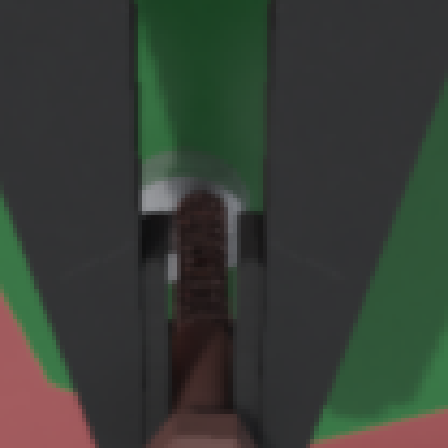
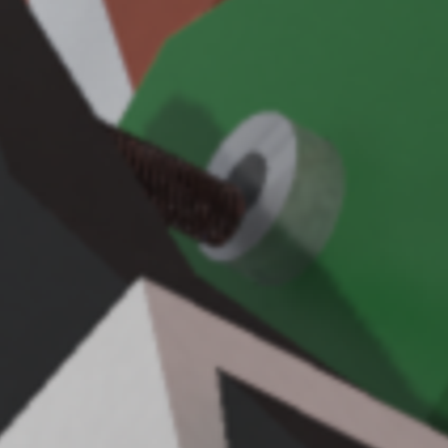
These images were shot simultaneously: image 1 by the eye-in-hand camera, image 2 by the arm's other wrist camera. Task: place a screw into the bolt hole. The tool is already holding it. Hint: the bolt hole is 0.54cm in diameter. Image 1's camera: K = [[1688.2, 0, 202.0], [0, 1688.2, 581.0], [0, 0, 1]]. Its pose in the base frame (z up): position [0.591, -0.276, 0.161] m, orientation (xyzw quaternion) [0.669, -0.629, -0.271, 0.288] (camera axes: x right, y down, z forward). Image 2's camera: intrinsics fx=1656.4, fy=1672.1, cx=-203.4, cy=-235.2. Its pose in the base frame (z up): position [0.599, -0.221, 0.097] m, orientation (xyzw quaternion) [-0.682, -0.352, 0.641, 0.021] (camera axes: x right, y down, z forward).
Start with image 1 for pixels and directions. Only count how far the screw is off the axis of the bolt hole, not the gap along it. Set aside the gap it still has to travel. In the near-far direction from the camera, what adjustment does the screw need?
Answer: Move it farther from the camera.
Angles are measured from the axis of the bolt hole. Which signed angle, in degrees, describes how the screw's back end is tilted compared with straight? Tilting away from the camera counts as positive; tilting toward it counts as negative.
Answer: -2°
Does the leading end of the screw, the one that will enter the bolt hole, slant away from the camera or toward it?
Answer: away
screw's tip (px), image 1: (201,212)
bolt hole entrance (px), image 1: (184,232)
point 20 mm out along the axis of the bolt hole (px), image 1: (183,371)
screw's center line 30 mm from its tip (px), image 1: (202,422)
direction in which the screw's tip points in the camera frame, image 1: [0.00, -0.70, 0.72]
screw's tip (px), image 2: (224,218)
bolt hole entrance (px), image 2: (244,185)
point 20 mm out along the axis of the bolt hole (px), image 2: (22,64)
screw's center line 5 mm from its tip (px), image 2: (169,190)
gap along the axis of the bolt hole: 1.3 mm
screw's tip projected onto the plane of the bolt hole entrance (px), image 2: (239,225)
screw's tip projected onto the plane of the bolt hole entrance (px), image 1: (201,204)
